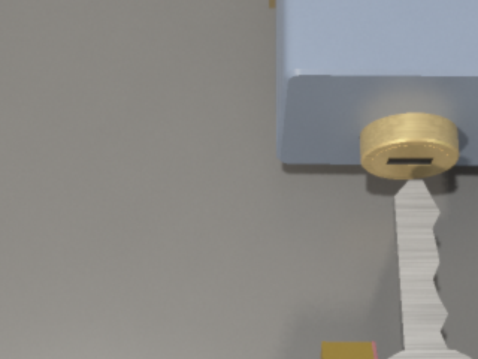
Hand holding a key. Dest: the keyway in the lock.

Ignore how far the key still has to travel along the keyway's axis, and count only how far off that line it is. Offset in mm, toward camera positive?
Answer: 1.8 mm
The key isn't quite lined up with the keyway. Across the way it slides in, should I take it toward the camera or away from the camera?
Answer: away
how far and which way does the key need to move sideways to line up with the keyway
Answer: 0.6 mm left
